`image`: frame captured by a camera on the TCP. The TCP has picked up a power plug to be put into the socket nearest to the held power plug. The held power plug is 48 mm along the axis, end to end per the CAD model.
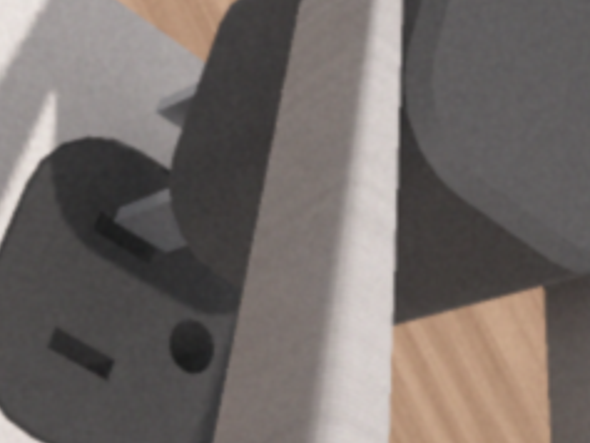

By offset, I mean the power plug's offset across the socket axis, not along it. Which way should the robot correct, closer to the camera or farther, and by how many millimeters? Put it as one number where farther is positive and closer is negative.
-9.1 mm
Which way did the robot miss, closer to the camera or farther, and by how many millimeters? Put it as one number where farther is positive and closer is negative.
+9.1 mm
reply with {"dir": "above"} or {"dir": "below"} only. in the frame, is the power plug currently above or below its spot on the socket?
{"dir": "above"}
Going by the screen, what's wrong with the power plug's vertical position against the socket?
It's high
